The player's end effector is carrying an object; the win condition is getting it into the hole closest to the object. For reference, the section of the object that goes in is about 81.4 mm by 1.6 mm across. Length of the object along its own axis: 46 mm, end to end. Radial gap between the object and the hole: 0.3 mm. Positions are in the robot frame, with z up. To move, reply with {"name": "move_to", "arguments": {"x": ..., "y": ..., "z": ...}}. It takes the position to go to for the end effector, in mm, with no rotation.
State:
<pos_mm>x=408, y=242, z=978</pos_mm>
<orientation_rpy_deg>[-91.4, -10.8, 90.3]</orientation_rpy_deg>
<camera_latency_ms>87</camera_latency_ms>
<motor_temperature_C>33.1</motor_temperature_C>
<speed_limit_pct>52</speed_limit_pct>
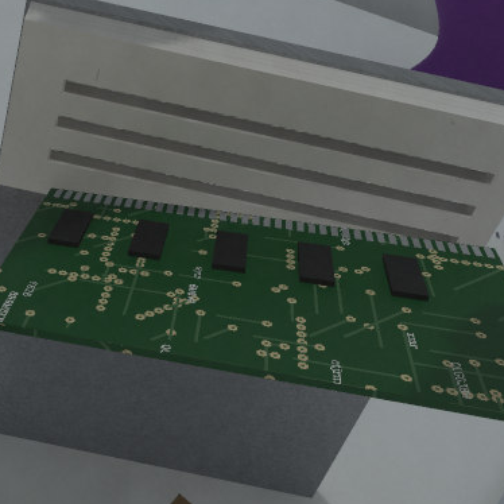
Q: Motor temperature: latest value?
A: 33.1 C
